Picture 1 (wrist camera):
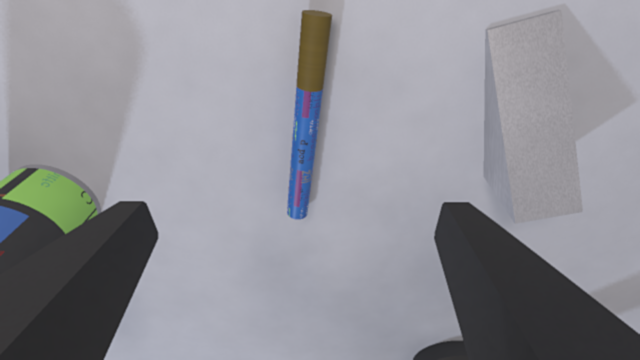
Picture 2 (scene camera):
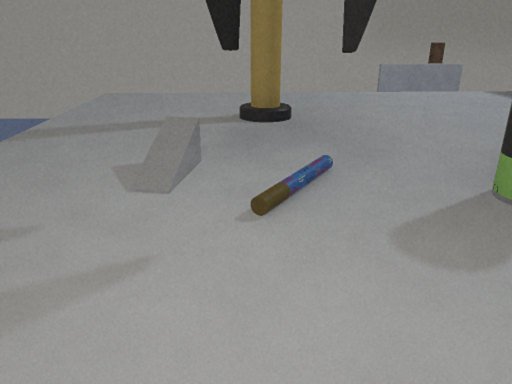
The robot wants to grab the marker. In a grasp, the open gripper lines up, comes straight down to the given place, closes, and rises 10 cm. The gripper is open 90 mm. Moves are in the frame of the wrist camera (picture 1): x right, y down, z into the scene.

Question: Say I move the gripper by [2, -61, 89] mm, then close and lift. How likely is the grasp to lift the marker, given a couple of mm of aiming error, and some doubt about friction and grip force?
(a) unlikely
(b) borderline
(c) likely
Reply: a
